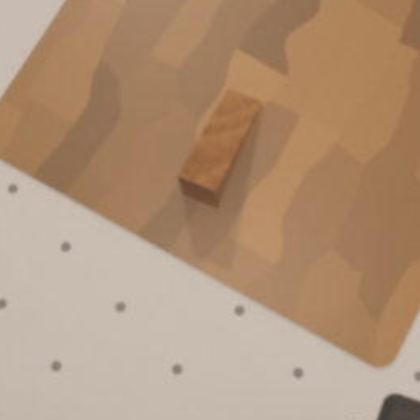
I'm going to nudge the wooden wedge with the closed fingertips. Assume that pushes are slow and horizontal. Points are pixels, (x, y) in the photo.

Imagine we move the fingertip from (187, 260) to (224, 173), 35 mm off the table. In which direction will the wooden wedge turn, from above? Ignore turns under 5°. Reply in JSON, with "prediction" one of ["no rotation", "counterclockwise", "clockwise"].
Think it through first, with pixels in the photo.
In the photo, it goes mostly up.
The center of mass is at (215, 156). Projected to the push's height, it's at (214, 147).
The push's line passes right of the center of mass.
Pushing up, right of the center of mass, turns it counterclockwise.
Answer: {"prediction": "counterclockwise"}
